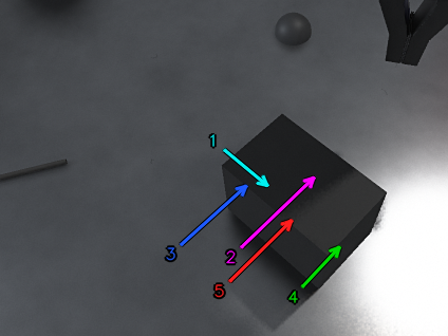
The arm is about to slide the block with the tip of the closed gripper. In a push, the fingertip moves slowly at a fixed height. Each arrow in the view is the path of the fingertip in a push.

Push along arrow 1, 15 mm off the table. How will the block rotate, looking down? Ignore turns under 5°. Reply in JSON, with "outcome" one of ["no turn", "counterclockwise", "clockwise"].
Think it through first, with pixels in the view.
The push goes from [224, 150] to [267, 185].
In the view, it goes mostly right.
The center of mass is at [300, 201]. Projected to the push's height, it's at [299, 211].
The push's line passes through the center of mass.
Pushing right, through the center of mass, slides it with almost no turn.
Answer: {"outcome": "no turn"}
